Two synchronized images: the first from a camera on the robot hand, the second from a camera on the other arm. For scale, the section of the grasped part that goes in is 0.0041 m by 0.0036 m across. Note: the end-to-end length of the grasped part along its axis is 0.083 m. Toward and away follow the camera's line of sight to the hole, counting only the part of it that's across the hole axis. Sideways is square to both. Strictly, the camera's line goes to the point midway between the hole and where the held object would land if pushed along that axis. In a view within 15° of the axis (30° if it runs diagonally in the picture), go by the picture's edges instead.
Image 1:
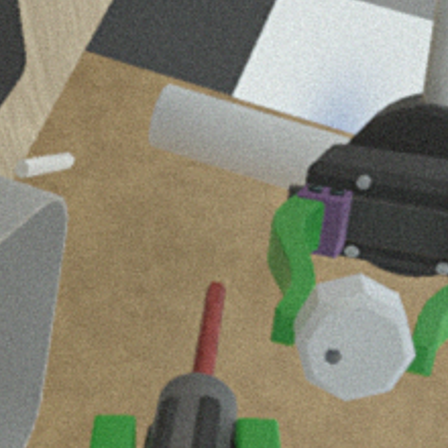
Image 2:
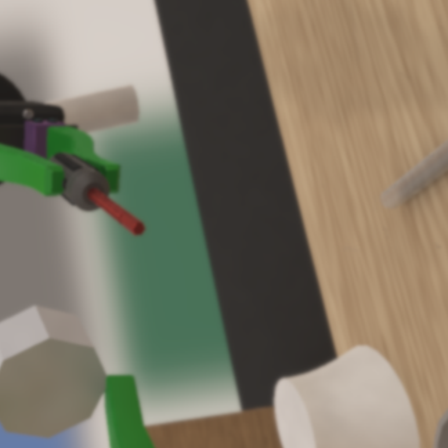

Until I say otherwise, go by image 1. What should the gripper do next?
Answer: Tilt the grasped part's back end 7° towards the camera, pivoting on its tip. Turn it 4° clockwise, as seen from its back end. Move the grasped part 25.8 mm right and 25.4 mm away from the camera. Then guide it straight in.

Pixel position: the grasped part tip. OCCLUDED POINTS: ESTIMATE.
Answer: (216, 288)

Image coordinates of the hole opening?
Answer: (332, 356)

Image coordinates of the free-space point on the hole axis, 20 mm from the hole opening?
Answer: (337, 394)

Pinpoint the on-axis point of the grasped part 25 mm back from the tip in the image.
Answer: (206, 349)

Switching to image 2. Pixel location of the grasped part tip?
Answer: (139, 229)

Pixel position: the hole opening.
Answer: (53, 353)

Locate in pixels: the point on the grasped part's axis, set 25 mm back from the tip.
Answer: (108, 205)

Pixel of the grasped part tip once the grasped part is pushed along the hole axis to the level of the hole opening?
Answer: (171, 264)

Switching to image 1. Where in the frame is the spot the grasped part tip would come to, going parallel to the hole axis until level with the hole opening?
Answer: (222, 257)

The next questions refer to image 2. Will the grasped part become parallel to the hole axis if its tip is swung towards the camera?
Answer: no

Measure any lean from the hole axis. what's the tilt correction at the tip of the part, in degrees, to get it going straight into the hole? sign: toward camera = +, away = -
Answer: -6°
